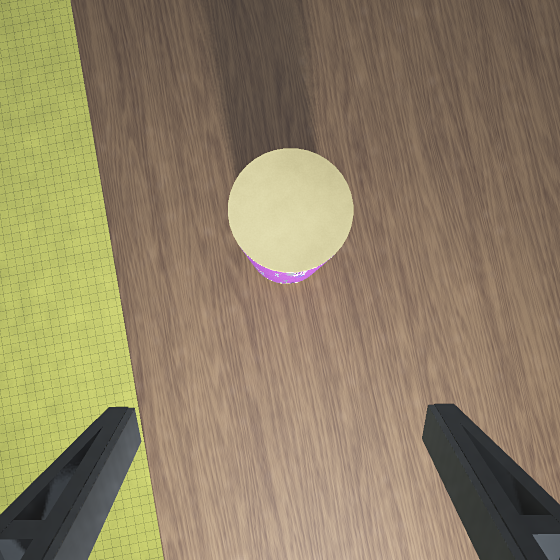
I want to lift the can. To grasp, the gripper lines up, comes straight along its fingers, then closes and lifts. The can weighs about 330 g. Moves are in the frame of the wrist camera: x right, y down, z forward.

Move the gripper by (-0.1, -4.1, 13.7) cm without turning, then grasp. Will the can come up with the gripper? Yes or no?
No

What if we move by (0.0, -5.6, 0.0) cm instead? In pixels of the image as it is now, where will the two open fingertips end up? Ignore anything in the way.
(138, 193) and (424, 191)

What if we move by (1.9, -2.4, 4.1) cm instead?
(236, 311) and (430, 309)
